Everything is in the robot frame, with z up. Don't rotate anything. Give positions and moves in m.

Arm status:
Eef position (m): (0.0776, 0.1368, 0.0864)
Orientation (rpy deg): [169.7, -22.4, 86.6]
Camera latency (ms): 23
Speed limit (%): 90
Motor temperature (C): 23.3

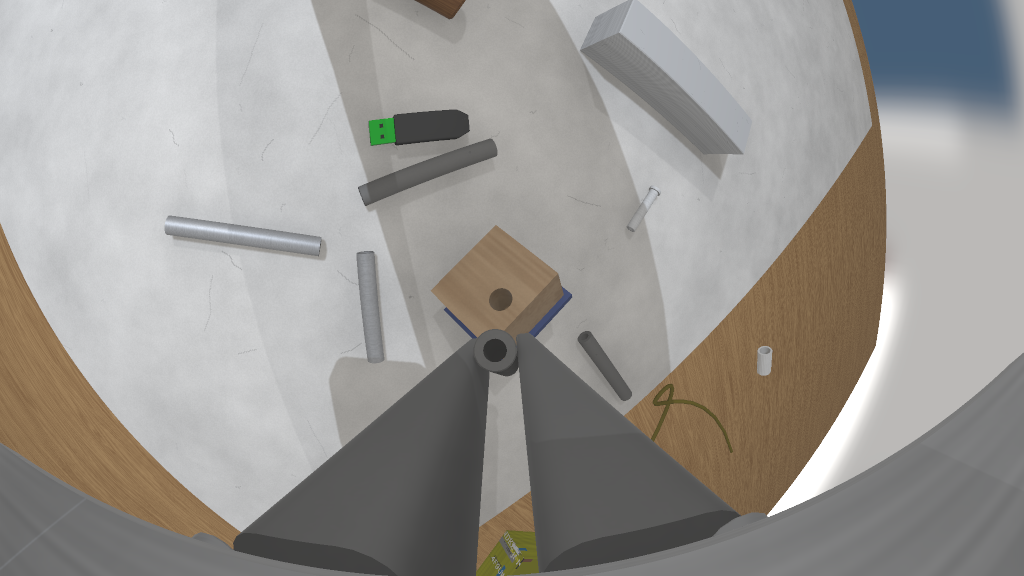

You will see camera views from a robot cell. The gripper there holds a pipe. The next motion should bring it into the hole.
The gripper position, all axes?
(0.0776, 0.1368, 0.0864)
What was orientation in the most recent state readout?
[169.7, -22.4, 86.6]
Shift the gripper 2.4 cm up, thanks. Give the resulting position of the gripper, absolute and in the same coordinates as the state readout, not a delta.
(0.0776, 0.1368, 0.1104)
